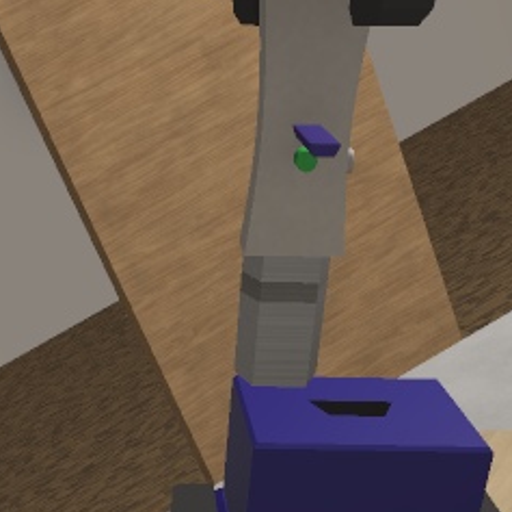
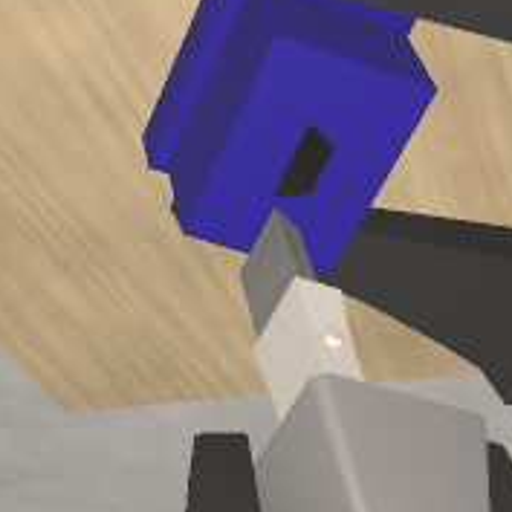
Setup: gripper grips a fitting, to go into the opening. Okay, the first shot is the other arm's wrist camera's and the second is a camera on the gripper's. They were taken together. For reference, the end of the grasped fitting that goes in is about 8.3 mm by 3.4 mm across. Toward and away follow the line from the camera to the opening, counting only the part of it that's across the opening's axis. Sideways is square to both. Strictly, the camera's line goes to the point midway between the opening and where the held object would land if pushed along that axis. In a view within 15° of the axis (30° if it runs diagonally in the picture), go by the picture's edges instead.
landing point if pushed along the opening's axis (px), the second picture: (266, 229)
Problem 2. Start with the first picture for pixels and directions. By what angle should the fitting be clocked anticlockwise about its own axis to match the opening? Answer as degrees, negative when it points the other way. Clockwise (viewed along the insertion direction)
1
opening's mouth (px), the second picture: (306, 166)
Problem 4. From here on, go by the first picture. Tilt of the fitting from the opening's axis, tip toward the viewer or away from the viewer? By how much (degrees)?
away, 1°
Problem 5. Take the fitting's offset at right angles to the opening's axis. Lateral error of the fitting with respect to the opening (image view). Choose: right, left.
Left
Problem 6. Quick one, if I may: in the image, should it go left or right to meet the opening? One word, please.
right
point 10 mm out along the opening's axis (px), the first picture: (368, 311)
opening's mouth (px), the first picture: (353, 408)
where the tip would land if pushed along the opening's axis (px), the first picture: (274, 404)
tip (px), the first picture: (277, 380)
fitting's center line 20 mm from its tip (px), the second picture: (310, 366)
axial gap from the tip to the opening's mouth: 0.26 cm
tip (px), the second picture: (271, 243)
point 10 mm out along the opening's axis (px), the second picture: (326, 219)
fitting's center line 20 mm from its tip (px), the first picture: (298, 171)
